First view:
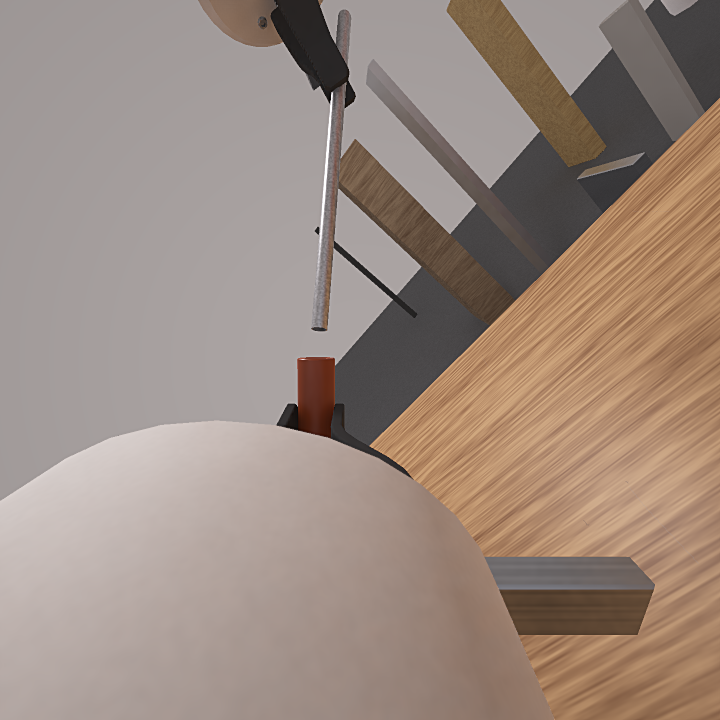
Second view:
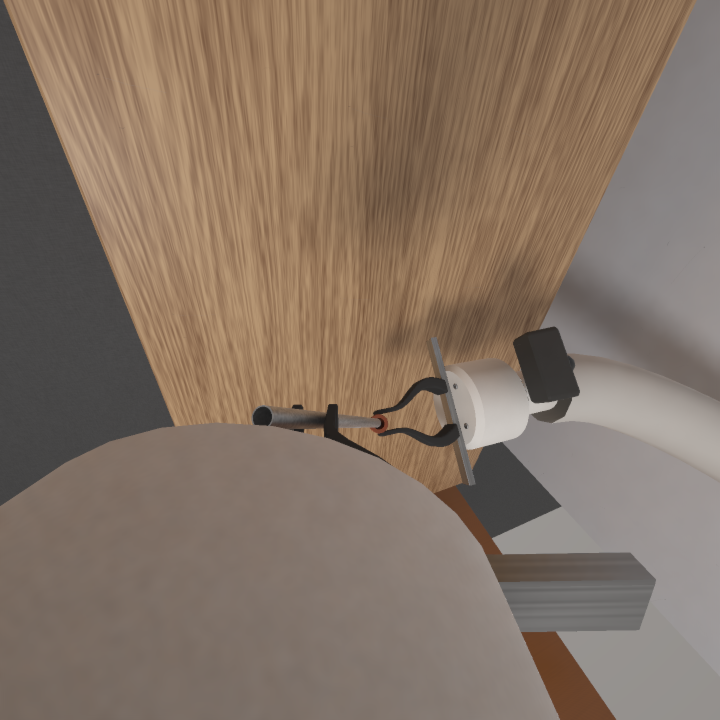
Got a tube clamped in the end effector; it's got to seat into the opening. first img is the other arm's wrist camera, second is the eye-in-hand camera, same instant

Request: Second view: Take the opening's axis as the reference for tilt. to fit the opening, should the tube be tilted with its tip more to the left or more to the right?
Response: left
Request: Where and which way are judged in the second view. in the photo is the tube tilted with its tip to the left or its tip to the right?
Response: right
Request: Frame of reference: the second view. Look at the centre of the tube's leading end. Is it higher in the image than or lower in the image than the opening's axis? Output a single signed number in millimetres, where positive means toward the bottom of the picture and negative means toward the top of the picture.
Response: -0.5
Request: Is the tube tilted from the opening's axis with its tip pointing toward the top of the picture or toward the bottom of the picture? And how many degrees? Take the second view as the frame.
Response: 0 degrees
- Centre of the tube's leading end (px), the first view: [319, 329]
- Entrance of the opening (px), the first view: [316, 357]
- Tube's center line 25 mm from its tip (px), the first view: [324, 269]
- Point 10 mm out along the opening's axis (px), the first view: [315, 331]
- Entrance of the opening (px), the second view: [378, 423]
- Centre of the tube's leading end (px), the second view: [376, 422]
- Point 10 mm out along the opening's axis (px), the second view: [379, 423]
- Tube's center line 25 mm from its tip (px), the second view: [369, 422]
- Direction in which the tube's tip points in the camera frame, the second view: [0.25, 0.20, 0.95]
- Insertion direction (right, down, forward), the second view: [0.00, 0.20, 0.98]
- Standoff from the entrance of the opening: 11.0 mm
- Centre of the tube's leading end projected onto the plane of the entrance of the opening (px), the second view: [375, 422]
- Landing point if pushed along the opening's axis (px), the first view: [319, 357]
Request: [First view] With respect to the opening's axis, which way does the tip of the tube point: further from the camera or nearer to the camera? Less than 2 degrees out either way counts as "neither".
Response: Nearer
